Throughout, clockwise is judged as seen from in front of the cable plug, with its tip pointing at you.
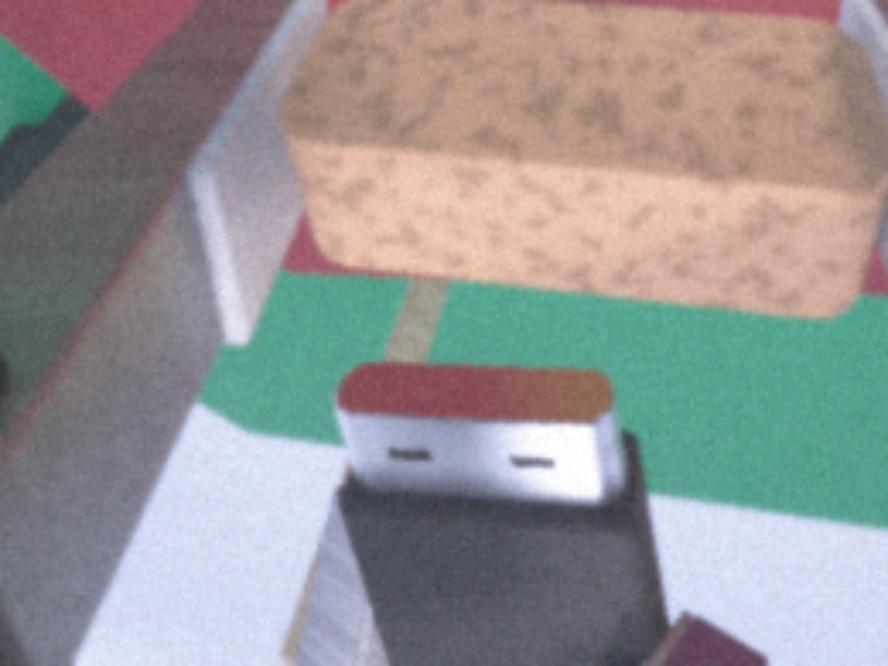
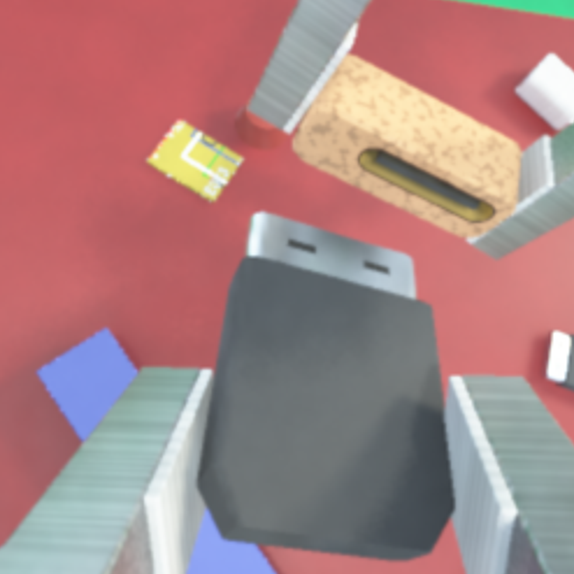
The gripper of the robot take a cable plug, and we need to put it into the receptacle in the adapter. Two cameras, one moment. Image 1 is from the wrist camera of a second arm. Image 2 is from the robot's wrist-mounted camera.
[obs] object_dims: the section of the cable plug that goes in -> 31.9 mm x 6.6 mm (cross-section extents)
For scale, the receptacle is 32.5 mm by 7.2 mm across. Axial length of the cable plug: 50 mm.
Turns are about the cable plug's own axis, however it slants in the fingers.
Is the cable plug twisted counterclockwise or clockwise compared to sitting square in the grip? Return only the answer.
Counterclockwise
